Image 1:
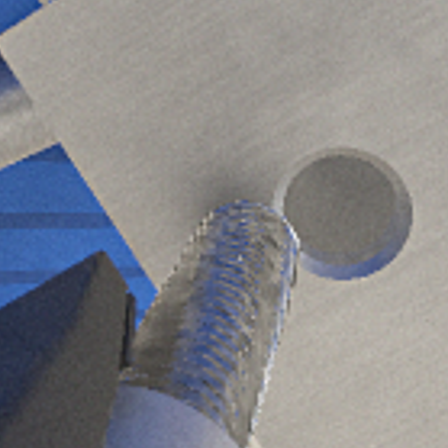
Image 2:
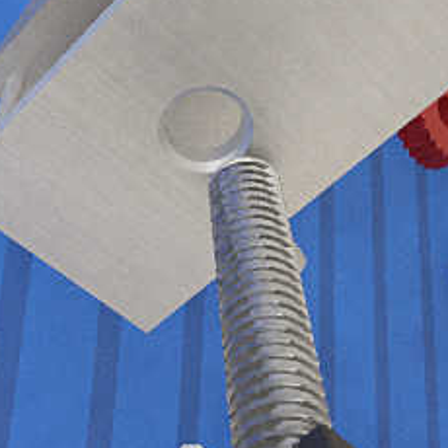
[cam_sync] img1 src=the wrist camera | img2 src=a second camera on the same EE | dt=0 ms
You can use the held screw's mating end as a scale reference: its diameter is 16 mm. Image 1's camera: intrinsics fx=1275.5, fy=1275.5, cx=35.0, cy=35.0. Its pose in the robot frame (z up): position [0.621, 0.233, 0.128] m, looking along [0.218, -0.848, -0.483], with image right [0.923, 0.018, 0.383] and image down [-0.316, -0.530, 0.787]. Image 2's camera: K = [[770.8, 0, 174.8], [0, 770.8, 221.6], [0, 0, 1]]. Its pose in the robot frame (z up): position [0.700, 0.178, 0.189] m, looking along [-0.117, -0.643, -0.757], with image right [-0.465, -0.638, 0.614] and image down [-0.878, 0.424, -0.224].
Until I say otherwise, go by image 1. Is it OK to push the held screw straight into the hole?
No. Swing the held screw's tail end 7 degrees right and 3 degrees farther from the camera, pivoting on its tip. Move the held screw 0.014 m right and 0.004 m closer to the camera. Then slide it straight in.
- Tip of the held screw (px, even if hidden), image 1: (247, 251)
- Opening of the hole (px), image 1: (341, 214)
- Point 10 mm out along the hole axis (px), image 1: (346, 234)
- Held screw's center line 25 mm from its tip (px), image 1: (224, 304)
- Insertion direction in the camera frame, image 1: [0.16, -0.15, 0.98]
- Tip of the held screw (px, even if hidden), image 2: (243, 184)
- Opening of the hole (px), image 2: (205, 130)
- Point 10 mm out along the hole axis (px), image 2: (209, 153)
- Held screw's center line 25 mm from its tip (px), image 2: (256, 265)
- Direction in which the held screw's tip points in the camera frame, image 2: [-0.03, -0.66, 0.75]
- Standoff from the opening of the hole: 0.002 m
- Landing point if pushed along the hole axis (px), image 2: (242, 179)
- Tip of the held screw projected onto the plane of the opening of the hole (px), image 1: (247, 247)

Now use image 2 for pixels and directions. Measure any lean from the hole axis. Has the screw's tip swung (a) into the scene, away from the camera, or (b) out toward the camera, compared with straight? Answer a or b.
b

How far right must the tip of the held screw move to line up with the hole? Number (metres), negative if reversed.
-0.006
